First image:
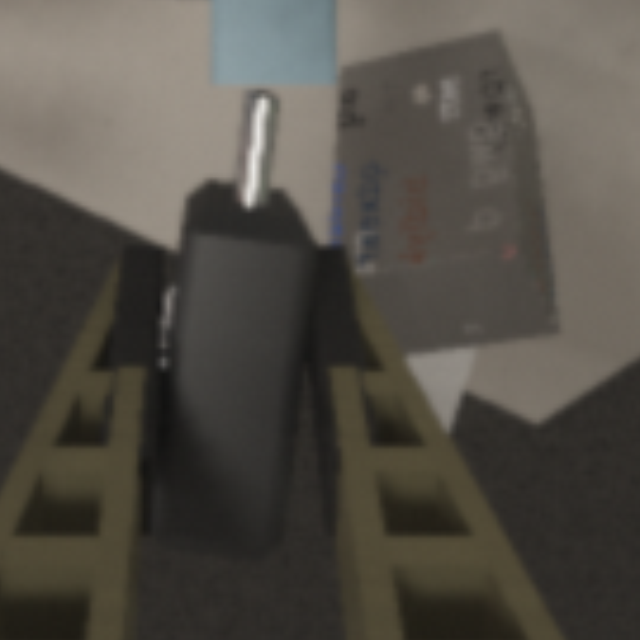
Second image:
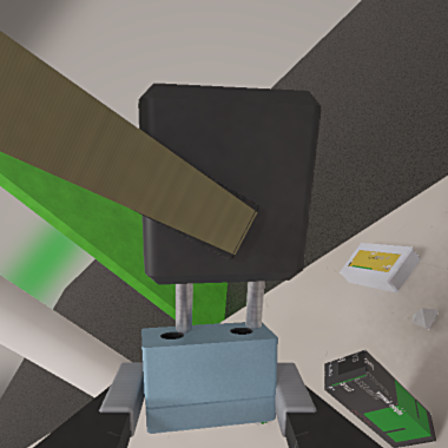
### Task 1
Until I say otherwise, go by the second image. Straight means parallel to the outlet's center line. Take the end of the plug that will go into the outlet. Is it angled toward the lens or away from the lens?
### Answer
Away from the lens
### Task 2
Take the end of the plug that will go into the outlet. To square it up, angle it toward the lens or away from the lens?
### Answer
Toward the lens
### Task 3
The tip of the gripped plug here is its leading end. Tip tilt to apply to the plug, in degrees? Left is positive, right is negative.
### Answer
-2°
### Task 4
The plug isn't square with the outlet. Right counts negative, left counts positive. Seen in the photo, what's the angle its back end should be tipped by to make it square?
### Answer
2°
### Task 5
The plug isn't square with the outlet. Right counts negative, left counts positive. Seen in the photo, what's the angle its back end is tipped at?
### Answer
-2°
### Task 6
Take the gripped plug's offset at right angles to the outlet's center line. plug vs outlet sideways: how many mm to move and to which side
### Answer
3 mm, left
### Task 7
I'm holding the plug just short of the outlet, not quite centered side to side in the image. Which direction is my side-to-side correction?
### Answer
Leftward.
